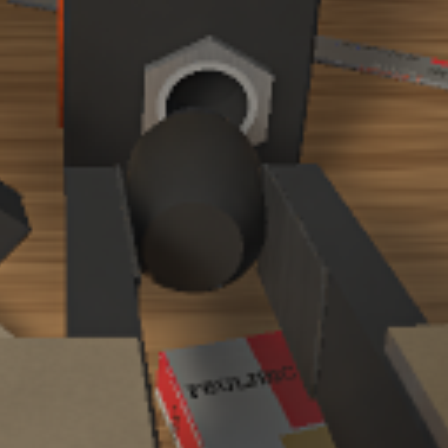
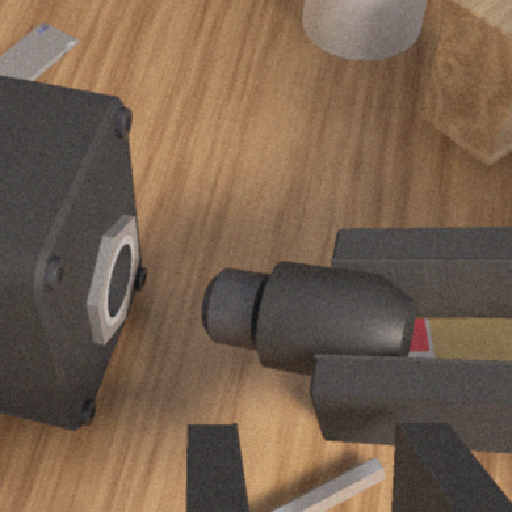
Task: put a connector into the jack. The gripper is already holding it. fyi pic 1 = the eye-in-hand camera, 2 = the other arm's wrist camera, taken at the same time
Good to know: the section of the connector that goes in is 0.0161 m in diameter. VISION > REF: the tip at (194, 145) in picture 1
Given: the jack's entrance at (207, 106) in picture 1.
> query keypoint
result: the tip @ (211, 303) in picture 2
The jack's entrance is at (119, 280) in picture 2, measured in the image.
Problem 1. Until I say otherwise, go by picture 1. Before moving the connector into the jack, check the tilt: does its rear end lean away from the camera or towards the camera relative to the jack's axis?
Towards
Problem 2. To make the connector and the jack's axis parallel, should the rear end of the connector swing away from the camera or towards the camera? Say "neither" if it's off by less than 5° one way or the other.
Away
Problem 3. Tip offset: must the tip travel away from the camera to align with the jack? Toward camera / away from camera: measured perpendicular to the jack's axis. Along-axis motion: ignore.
Yes
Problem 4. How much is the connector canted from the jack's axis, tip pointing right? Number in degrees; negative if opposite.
2
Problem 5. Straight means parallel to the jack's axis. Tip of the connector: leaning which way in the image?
Right
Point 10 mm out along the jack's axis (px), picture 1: (210, 133)
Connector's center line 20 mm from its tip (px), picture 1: (194, 189)
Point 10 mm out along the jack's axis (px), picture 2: (163, 290)
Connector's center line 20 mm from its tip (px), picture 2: (303, 319)
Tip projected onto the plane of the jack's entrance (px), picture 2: (112, 282)
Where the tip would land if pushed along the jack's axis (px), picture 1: (188, 85)
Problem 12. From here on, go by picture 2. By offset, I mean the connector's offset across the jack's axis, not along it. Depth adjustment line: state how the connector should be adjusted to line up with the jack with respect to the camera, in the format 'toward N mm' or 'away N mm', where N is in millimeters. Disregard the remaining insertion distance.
away 6 mm
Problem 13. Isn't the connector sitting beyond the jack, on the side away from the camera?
No
